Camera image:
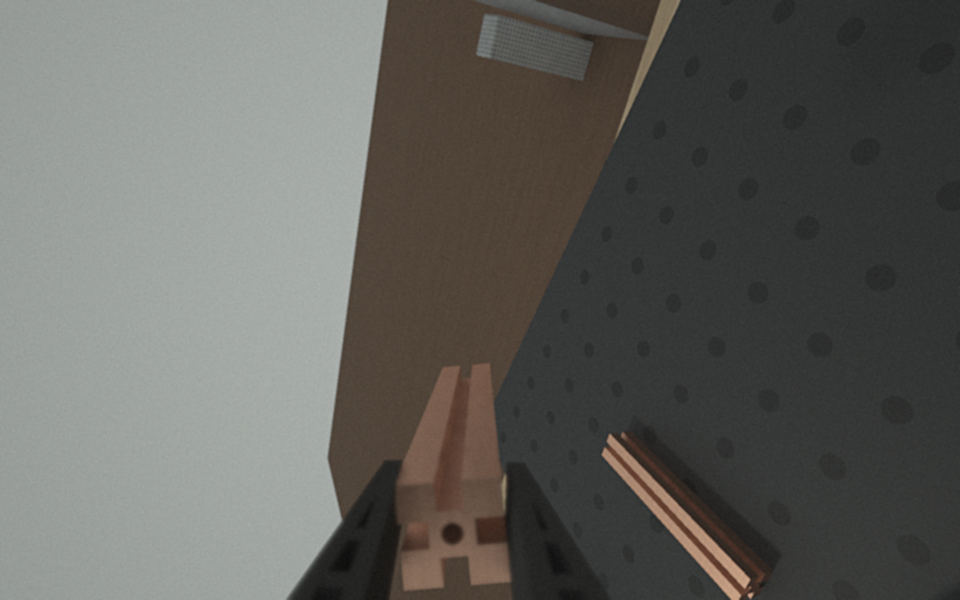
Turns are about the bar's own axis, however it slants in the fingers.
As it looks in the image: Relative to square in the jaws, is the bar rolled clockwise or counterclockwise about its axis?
counterclockwise

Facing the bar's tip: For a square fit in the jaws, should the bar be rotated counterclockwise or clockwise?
counterclockwise

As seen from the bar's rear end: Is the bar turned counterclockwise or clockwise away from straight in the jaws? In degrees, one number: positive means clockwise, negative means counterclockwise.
-7
